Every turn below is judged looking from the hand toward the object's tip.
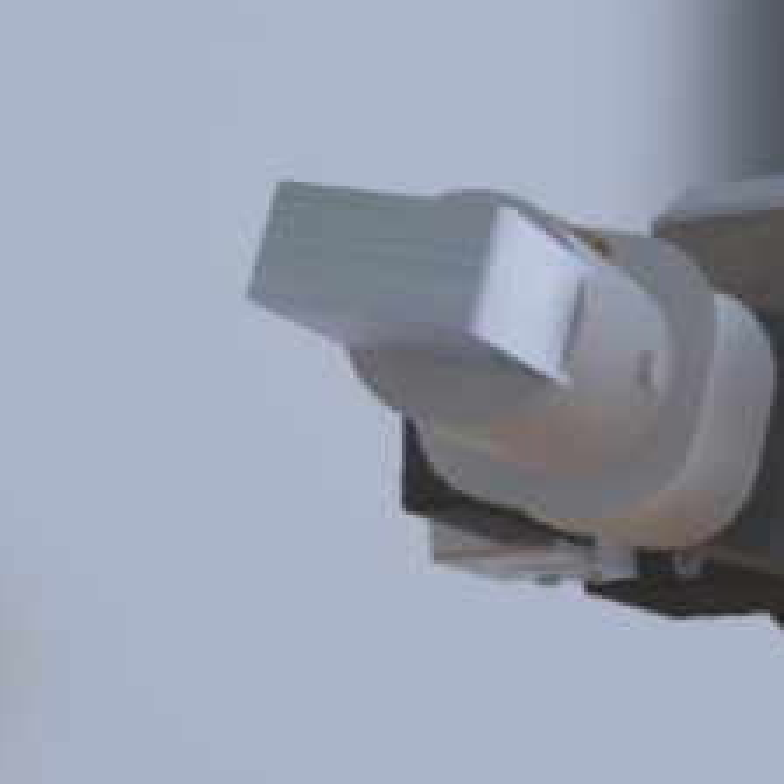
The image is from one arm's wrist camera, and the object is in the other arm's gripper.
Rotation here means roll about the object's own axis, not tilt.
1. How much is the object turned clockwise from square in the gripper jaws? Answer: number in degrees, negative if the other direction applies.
-15

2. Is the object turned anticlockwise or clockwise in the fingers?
anticlockwise
